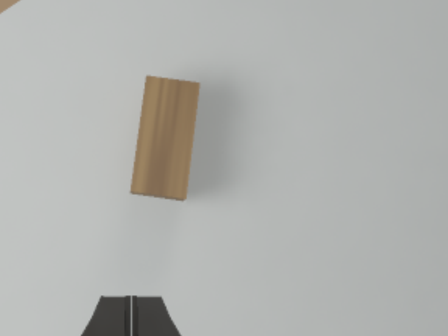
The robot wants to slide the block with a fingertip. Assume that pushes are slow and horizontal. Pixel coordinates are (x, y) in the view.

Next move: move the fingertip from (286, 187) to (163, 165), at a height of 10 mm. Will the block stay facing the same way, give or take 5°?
No
